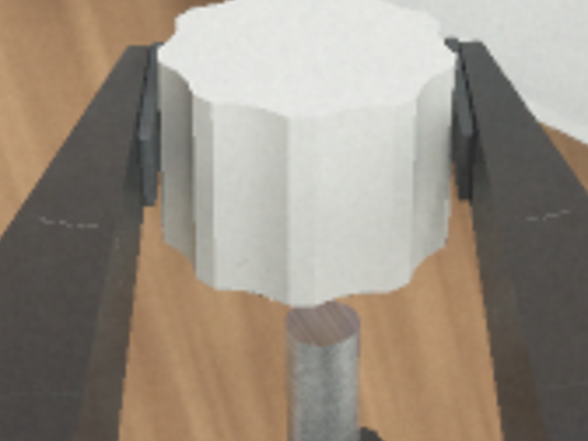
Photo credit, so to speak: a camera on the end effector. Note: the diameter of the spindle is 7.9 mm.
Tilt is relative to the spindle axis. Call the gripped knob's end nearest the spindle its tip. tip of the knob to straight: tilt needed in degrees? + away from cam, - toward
+3°

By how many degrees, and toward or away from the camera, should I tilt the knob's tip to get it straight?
3 degrees, away from the camera.

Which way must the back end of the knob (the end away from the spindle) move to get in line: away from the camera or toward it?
Toward it

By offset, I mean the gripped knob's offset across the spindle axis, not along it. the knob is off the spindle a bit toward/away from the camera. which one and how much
toward, 3.8 mm

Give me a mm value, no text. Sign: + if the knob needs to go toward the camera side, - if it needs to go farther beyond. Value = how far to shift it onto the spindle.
-3.8

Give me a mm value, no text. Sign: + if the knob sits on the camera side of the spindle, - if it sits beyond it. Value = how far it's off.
3.8

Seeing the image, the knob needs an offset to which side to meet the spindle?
The right
